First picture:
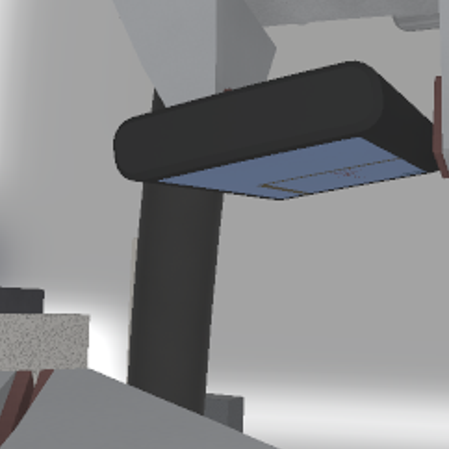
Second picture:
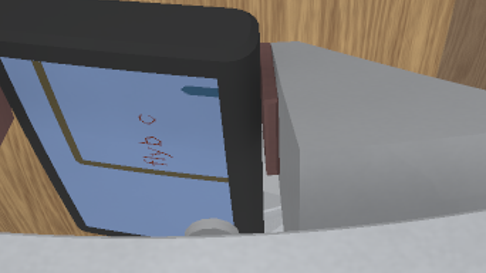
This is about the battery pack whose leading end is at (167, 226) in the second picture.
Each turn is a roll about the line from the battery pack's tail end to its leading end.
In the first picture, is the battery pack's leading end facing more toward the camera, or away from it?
Toward
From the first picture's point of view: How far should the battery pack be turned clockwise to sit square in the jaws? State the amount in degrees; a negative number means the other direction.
+10
